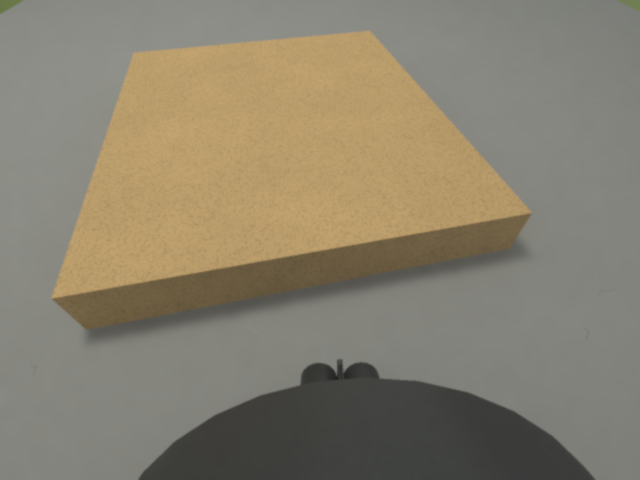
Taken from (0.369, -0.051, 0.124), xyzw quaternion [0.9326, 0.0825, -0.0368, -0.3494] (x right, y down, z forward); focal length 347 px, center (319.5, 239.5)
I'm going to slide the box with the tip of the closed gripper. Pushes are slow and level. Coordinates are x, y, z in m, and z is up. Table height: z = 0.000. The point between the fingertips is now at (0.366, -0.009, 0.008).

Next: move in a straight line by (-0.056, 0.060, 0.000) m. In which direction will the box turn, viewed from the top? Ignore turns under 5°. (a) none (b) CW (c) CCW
b
